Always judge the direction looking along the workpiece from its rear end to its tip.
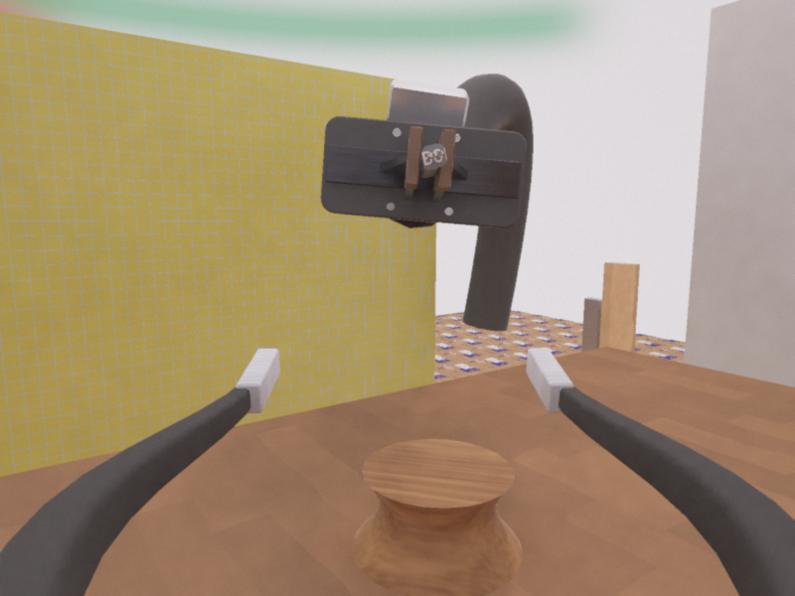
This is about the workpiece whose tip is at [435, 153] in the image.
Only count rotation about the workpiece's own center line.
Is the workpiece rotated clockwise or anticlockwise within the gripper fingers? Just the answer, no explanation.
Clockwise
